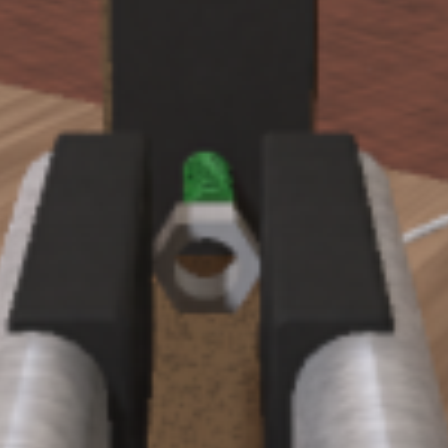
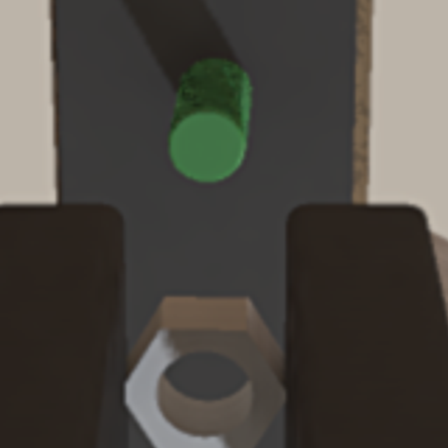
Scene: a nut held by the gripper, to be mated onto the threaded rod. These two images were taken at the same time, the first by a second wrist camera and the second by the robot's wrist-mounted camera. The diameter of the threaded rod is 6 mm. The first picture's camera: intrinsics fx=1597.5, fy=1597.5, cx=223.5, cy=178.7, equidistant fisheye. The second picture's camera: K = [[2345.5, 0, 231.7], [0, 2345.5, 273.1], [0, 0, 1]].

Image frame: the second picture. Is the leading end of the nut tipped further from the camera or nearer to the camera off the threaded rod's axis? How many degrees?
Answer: 1 degree nearer
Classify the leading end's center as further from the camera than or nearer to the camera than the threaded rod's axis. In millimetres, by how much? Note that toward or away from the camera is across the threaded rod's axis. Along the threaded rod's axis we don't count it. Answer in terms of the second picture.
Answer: 6.2 mm further
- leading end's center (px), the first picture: (205, 248)
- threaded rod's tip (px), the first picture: (210, 214)
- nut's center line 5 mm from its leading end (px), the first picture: (206, 268)
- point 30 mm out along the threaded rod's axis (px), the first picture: (222, 333)
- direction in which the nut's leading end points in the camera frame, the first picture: [-0.03, -0.35, 0.94]
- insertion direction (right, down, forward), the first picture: [-0.05, -0.37, 0.93]
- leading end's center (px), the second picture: (207, 359)
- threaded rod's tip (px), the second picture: (206, 146)
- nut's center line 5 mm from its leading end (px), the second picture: (204, 394)
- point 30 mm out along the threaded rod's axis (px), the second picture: (179, 310)
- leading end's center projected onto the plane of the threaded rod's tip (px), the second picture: (224, 225)
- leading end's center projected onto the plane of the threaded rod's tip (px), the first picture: (198, 162)
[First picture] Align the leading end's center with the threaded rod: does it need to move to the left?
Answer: no
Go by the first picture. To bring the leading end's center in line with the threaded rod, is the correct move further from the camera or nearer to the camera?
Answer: further
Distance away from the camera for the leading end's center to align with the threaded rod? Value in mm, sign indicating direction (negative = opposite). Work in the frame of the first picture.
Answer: +6.5
